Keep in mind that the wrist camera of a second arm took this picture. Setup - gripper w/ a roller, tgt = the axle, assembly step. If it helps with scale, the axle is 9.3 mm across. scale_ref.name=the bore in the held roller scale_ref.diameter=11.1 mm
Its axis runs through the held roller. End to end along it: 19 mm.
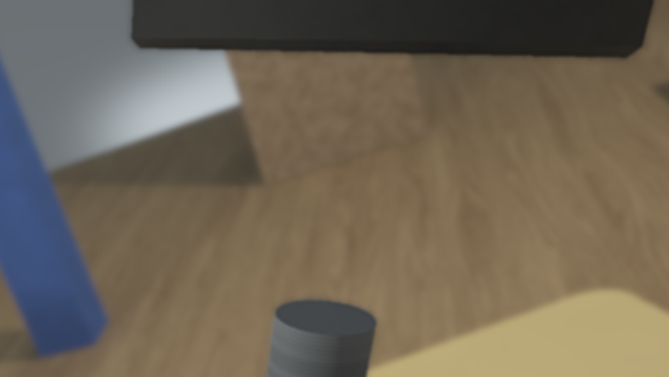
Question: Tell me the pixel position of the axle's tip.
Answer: (325, 316)
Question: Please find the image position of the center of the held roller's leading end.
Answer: (365, 53)
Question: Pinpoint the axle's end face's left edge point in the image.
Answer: (274, 310)
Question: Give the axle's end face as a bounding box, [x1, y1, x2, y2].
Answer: [274, 299, 377, 335]
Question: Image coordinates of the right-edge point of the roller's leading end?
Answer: (631, 58)
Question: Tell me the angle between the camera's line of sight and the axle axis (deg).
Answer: 70
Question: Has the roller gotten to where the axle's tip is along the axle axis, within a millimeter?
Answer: no
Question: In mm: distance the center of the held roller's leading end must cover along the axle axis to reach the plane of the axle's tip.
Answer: 23 mm
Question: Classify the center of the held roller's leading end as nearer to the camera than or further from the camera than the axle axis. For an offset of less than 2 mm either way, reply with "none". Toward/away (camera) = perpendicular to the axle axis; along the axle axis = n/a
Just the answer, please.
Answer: further
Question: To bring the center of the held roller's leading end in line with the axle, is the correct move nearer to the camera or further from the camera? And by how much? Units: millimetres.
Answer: 3 mm nearer
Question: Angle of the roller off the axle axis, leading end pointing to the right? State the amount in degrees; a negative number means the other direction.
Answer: 1
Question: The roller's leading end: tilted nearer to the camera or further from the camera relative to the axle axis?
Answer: nearer
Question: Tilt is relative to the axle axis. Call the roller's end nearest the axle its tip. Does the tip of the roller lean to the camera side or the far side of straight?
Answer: It leans to the camera side, by 5°.
